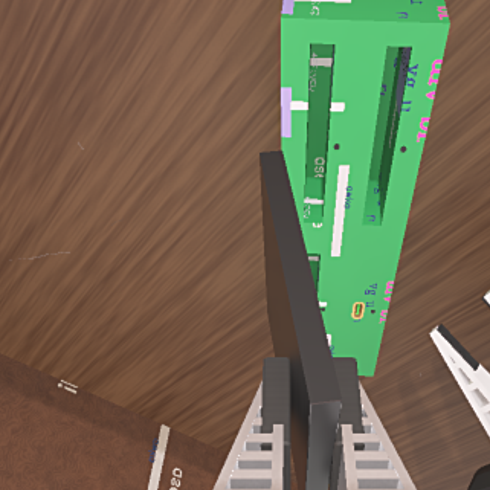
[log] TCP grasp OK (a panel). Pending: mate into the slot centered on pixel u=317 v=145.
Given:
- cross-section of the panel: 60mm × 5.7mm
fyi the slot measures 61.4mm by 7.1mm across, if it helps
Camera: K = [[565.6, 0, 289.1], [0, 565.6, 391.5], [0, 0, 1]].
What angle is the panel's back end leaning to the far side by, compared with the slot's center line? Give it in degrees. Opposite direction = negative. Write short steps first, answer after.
If it were straight, the panel would be seen about 40° from end-on
It's seen about 44° from end-on
Its back end leans 44 - 40 = 4° to the far side, so its leading end points to the near side
So: +4

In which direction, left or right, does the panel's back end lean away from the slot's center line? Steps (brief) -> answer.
Leading end at (273,243)
50 mm back along its center line: (302,389)
If it were straight, that would be at (259,384)
The difference has a component of 43.4 px right
At about 4.2 px/mm, that's 43.4 / 4.2 = 10.3 mm
Its back end leans asin(10.3 / 50) = 12° that way, so its leading end points left
So: right

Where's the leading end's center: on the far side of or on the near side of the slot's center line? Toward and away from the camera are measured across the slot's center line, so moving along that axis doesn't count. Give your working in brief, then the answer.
Leading end at (273,243), slot at (317,145)
Gap along the axis ≈ 44.0 mm
Pushed straight in, it lands at (282,155)
Its miss has a component of 12.6 px to the far side
Scale that way ≈ 2.82 px/mm
Offset = 12.6 / 2.82 = 4.5 mm
So: far side

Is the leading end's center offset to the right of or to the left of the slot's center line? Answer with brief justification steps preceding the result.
Leading end at (273,243), slot at (317,145)
Gap along the axis ≈ 44.0 mm
Pushed straight in, it lands at (282,155)
Its miss has a component of 33.9 px left
Scale that way ≈ 3.04 px/mm
Offset = 33.9 / 3.04 = 11.2 mm
So: left

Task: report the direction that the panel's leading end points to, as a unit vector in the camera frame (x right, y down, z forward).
[-0.15, -0.84, 0.52]

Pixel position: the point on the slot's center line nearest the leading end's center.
(313,234)
